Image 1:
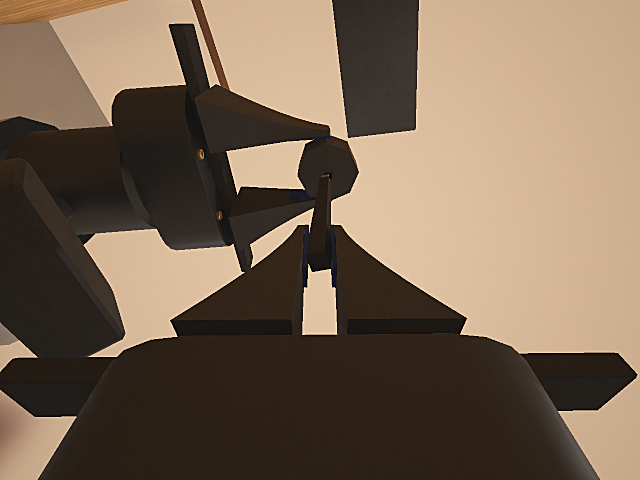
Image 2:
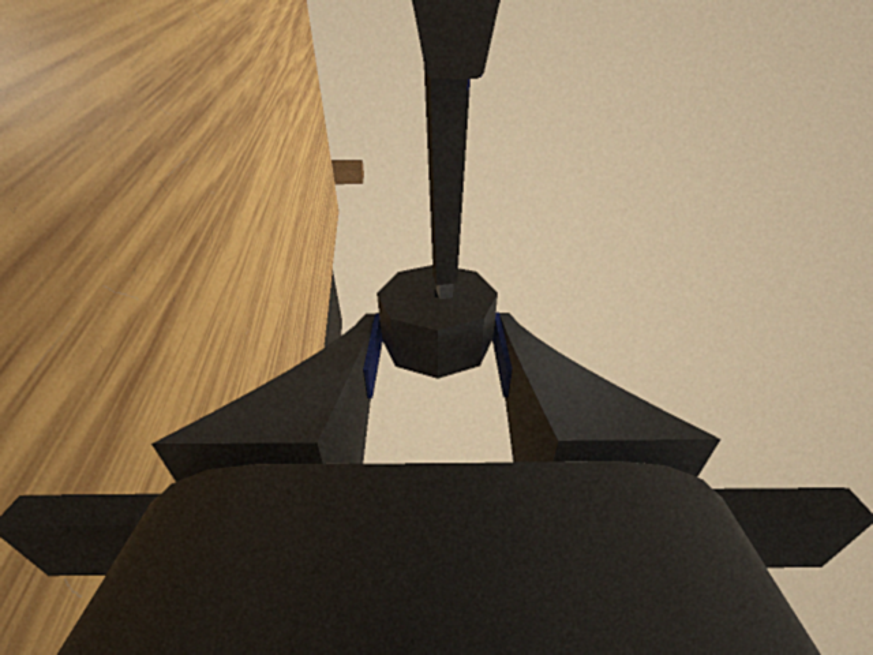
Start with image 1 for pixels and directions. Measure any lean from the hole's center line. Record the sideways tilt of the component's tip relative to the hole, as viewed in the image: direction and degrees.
Right, 3°

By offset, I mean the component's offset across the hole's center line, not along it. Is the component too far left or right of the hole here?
left

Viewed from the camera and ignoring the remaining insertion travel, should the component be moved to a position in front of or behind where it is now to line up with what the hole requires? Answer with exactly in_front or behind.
in_front
